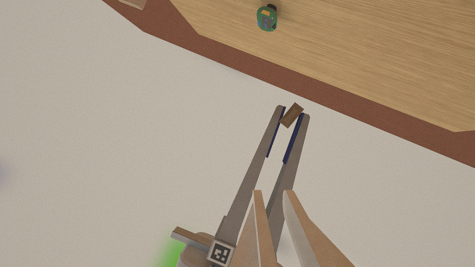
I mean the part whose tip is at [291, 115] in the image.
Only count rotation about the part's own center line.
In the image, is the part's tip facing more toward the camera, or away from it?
toward
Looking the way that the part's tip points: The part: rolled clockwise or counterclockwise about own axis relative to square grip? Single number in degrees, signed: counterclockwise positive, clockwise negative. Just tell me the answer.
19
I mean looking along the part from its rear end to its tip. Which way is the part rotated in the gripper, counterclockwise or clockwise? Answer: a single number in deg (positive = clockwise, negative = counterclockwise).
-19
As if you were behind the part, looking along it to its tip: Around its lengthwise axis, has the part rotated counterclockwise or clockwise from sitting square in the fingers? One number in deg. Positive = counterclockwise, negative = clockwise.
19
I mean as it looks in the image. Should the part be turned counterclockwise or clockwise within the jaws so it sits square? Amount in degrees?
19° counterclockwise
